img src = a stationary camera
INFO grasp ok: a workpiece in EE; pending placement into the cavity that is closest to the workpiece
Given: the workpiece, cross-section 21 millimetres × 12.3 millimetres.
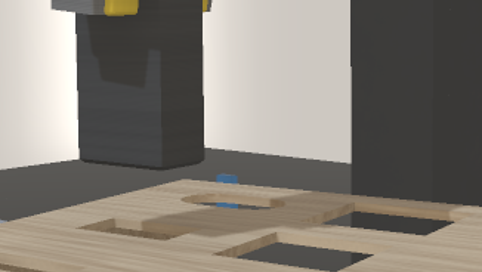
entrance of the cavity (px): (138, 228)
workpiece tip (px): (140, 163)
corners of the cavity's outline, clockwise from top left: (74, 228), (114, 217), (202, 228), (165, 240)
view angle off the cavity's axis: 79°
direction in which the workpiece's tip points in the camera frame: [0.03, 1.00, 0.09]

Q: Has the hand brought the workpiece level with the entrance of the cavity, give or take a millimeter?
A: no
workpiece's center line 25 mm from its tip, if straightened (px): (138, 32)
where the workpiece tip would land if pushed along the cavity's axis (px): (142, 233)

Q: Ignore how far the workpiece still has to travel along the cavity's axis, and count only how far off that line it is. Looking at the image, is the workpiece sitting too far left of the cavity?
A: No

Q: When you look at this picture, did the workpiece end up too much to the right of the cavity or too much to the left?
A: right

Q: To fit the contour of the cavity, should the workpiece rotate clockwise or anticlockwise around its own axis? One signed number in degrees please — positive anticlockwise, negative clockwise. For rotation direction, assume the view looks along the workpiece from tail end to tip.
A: 5

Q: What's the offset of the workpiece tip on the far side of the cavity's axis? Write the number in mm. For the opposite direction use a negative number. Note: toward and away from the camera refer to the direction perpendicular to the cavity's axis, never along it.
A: -4.5

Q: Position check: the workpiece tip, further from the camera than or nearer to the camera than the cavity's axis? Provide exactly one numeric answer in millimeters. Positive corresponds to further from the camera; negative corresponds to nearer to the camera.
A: -4.5
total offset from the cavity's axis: 4.5 mm
